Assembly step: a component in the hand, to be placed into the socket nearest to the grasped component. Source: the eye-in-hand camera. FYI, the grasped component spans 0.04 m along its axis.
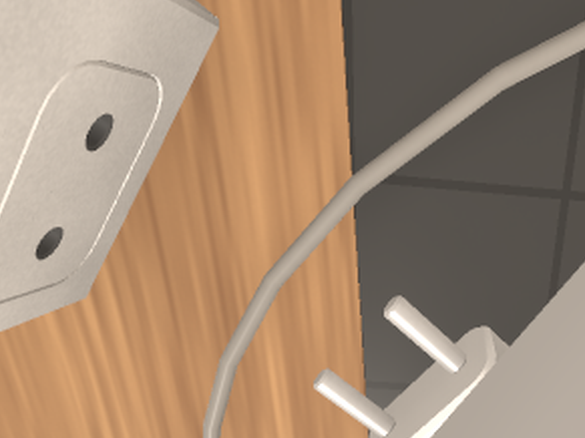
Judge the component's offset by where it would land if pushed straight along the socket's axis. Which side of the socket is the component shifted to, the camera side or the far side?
The camera side, 1.1 mm.
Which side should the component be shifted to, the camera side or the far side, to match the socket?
The far side, 1.1 mm.
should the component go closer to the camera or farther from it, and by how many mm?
farther from the camera, 1.1 mm
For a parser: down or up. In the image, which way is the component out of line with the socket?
up
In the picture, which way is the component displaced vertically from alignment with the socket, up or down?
Up
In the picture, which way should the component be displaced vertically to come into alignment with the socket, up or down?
Down
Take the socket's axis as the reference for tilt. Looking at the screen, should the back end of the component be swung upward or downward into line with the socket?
upward
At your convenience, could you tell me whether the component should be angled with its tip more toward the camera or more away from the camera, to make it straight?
Away
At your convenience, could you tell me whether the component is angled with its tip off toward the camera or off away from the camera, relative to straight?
Toward
